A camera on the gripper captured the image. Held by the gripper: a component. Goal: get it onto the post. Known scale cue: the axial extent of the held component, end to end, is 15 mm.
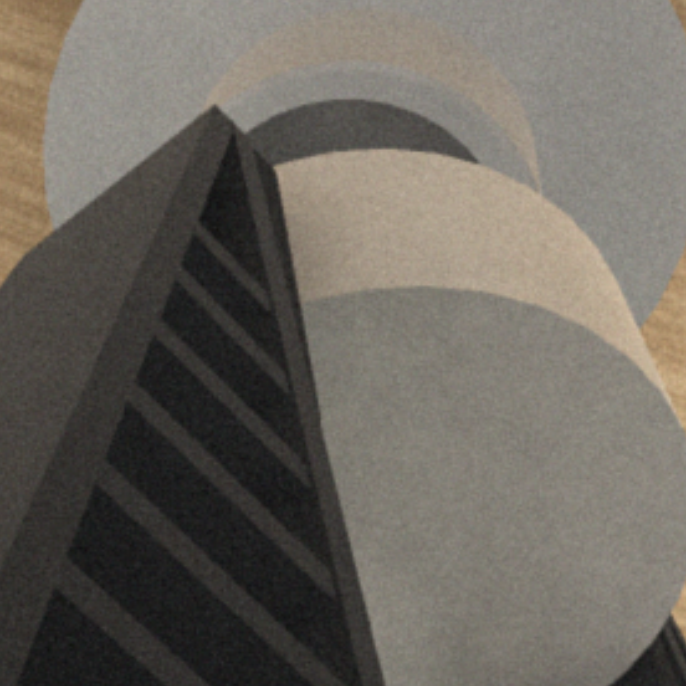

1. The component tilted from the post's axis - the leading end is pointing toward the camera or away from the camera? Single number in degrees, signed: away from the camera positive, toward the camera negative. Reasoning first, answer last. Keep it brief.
Leading end at [353, 394]
10 mm back along its center line: [375, 498]
If it were straight, that would be at [344, 463]
The difference has a component of 32.5 px away from the camera
At about 17.61 px/mm, that's 32.5 / 17.61 = 1.8 mm
Its rear end leans asin(1.8 / 10) = 10° that way, so its leading end points toward the camera
Answer: -10
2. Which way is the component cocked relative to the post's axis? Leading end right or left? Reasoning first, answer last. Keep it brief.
Leading end at [353, 394]
10 mm back along its center line: [375, 498]
If it were straight, that would be at [344, 463]
The difference has a component of 37.0 px right
At about 19.52 px/mm, that's 37.0 / 19.52 = 1.9 mm
Its rear end leans asin(1.9 / 10) = 11° that way, so its leading end points left
Answer: Left
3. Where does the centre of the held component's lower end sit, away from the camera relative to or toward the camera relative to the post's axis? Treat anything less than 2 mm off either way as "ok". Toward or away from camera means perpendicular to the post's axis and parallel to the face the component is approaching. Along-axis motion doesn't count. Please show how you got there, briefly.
Leading end at [353, 394], post at [344, 259]
Gap along the axis ≈ 22.9 mm
Pushed straight on, it lands at [370, 272]
Its miss has a component of 9.3 px away from the camera
Scale that way ≈ 14.35 px/mm
Offset = 9.3 / 14.35 = 0.6 mm
Answer: ok
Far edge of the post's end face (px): [317, 432]
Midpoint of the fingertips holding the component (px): [357, 430]
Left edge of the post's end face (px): [158, 234]
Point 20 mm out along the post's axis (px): [325, 361]
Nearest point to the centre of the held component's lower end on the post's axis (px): [322, 379]
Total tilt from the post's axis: 15°
